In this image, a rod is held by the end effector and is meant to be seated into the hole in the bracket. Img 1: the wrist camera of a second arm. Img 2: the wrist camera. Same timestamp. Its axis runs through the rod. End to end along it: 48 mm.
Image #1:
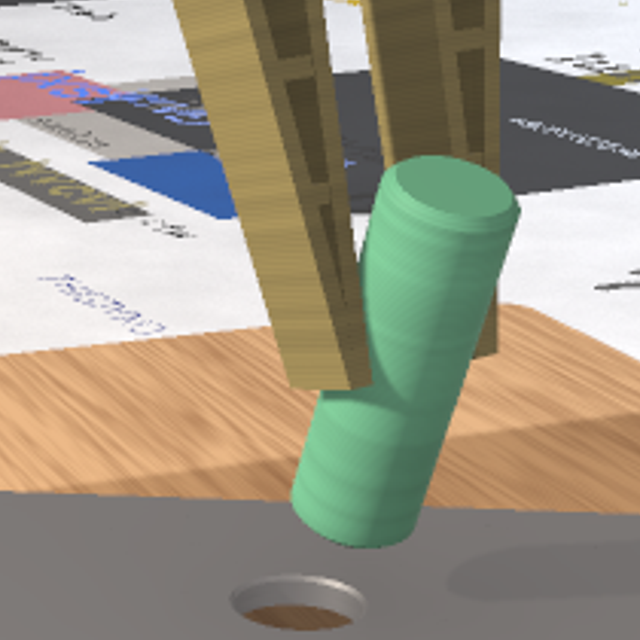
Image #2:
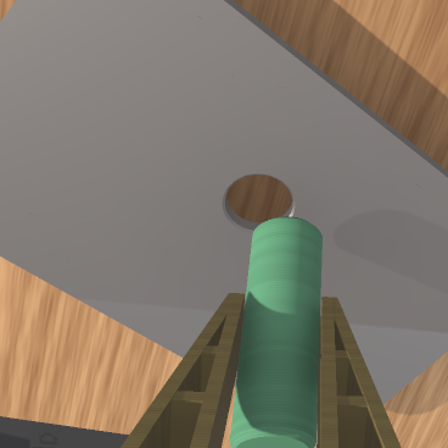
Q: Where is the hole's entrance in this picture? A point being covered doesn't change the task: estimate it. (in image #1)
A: (298, 601)
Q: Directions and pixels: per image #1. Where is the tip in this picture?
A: (350, 515)
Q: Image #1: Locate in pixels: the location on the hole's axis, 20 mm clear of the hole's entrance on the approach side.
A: (305, 452)
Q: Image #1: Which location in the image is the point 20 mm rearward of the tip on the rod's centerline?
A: (391, 386)
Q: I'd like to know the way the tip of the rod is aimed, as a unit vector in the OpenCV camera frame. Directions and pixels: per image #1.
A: [-0.12, 0.78, 0.61]
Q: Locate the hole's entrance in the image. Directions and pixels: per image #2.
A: (258, 204)
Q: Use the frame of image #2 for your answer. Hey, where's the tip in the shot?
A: (287, 233)
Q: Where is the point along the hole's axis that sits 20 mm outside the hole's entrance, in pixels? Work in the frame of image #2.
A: (252, 256)
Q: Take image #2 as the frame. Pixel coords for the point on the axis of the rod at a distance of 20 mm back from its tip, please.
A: (282, 313)
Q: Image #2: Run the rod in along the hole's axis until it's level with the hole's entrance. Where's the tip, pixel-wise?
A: (289, 207)
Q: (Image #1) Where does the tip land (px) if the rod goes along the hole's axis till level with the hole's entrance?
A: (346, 591)
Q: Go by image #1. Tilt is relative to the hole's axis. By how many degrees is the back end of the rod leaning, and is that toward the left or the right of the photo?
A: 11°, toward the right.
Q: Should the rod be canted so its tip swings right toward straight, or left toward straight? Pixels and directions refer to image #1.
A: Right
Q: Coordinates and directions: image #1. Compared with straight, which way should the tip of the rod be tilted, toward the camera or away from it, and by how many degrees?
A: Toward the camera, 15°
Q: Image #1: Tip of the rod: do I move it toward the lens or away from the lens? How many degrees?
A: Toward the lens, 15°
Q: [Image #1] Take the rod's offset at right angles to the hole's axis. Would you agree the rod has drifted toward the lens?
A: No
